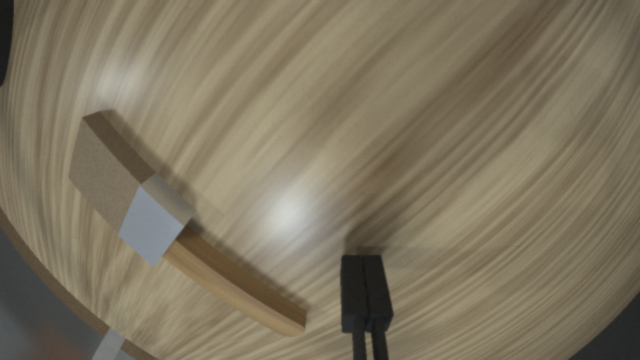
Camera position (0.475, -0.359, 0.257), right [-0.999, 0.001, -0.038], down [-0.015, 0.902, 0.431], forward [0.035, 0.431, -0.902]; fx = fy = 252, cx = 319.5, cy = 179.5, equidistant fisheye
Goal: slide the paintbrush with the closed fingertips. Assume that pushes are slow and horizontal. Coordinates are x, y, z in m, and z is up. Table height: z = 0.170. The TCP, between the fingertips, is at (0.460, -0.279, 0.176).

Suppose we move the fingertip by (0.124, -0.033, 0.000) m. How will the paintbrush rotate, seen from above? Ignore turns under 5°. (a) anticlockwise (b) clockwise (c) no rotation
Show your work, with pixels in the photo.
The push goes from (360, 264) to (111, 192).
In the photo, it goes mostly left.
The center of mass is at (164, 233).
The push's line passes above the center of mass.
Pushing left, above the center of mass, turns it counterclockwise.
Answer: a
